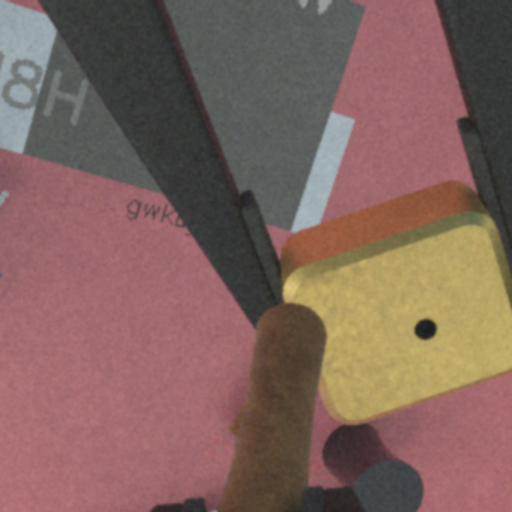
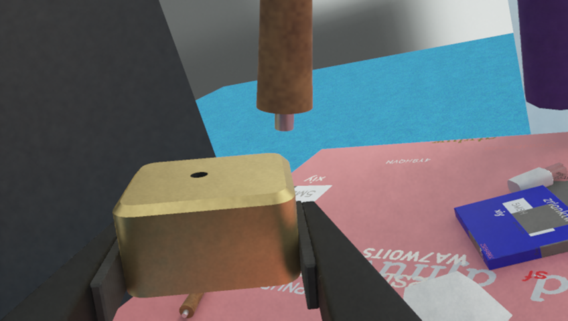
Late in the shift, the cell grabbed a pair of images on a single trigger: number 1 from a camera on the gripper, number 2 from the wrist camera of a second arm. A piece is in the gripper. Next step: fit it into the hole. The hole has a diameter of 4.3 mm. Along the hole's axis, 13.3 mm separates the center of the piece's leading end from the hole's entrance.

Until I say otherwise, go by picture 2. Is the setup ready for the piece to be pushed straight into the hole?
No. Tilt the piece's rear end 4.7° left and 3.3° away from the camera, pivoting on its tip. Shift the piece 19.8 mm left and 15.5 mm away from the camera. Then push it straight in.
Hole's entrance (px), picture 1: (425, 329)
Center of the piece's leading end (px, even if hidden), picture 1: (293, 325)
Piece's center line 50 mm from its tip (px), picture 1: (269, 469)
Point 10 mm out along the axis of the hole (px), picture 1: (433, 352)
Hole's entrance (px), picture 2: (199, 174)
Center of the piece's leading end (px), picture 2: (284, 128)
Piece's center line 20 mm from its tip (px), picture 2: (285, 30)
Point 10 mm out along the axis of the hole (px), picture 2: (194, 134)
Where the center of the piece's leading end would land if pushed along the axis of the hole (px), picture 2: (288, 188)
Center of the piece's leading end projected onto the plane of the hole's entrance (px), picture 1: (290, 296)
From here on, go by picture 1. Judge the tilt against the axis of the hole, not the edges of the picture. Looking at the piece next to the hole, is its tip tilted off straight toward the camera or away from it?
Its tip is tilted off away from the camera.
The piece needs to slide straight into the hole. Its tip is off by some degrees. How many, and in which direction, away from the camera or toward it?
2.5 degrees, away from the camera.
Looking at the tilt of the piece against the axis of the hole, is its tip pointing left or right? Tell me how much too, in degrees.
Right, 5.1°
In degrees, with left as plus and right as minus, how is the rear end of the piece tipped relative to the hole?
+5.1°
